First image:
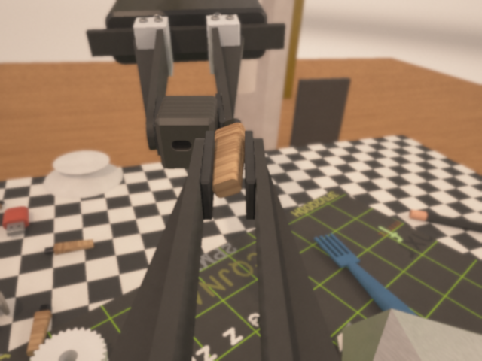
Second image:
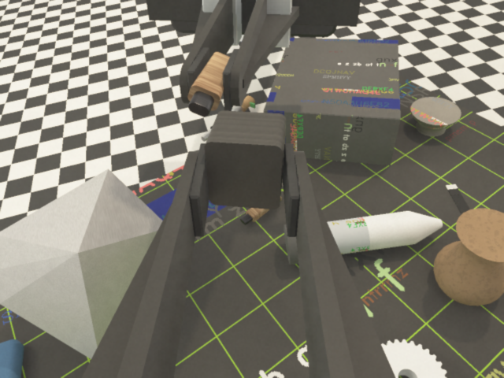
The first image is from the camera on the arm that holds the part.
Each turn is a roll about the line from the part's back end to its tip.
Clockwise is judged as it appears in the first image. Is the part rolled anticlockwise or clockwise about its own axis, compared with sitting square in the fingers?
Anticlockwise
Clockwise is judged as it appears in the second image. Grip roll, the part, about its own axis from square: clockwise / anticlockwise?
Clockwise
